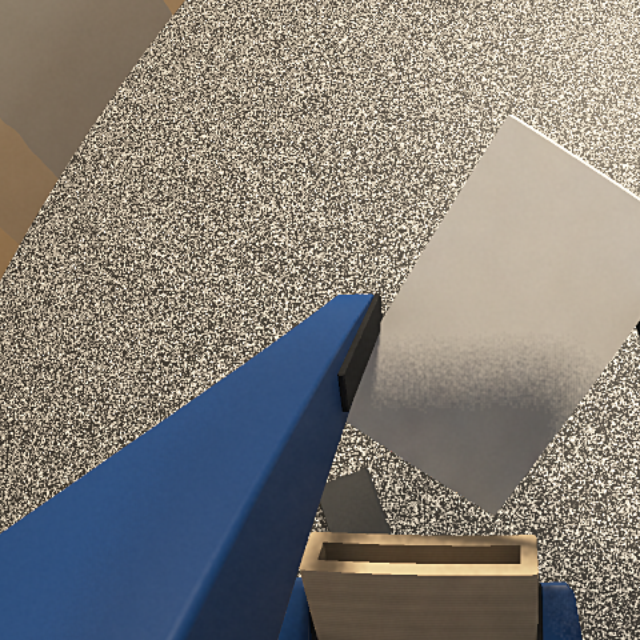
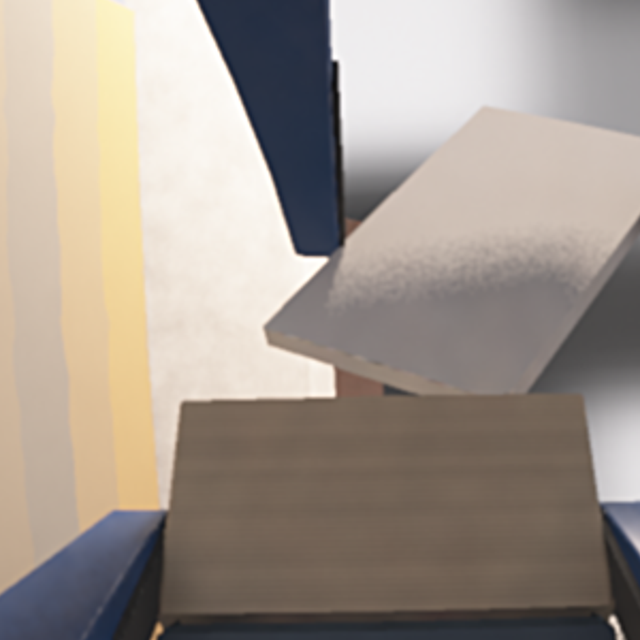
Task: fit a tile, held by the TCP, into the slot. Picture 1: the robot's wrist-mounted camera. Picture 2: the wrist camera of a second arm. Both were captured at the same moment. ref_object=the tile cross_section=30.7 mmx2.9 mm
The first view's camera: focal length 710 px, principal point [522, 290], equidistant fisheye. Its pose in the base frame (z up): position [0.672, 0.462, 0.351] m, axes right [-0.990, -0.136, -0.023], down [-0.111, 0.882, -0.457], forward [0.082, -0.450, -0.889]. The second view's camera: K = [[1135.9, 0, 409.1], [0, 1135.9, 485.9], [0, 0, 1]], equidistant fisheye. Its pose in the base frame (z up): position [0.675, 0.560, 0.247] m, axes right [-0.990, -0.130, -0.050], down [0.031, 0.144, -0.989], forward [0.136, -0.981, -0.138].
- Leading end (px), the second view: [376, 372]
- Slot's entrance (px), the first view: [418, 554]
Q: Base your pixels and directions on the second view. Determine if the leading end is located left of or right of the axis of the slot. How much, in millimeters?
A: 1 mm left
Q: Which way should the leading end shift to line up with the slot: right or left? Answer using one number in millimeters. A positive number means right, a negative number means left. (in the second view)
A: 1
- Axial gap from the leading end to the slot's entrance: 13 mm
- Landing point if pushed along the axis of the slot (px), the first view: [419, 525]
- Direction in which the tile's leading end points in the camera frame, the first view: [-0.54, 0.81, 0.24]
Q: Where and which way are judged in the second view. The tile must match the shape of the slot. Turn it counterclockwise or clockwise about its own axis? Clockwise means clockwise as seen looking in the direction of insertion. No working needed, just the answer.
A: Counterclockwise
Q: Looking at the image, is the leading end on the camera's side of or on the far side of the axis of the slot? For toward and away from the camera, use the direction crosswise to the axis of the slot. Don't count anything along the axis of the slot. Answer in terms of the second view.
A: Far side
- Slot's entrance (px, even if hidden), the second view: [382, 428]
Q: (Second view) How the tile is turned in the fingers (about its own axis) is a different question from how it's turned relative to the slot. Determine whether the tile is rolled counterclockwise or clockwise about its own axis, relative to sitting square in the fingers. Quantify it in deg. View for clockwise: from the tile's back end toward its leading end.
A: 9° clockwise
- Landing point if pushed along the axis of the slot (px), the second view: [377, 473]
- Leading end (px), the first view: [413, 461]
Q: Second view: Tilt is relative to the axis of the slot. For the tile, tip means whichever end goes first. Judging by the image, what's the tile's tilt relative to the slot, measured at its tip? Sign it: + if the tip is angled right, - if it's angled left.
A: -33°
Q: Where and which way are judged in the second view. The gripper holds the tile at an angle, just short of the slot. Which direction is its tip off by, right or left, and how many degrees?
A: Left, 33 degrees
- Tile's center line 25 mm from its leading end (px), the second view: [487, 243]
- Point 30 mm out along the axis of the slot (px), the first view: [402, 390]
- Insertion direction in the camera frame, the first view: [0.00, 0.94, 0.35]
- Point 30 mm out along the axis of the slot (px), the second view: [378, 215]
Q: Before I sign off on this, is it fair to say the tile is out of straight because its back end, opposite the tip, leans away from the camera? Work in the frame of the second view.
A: Yes
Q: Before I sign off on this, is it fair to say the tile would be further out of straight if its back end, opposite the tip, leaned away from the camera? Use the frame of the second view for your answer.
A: Yes
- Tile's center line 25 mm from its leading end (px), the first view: [496, 336]
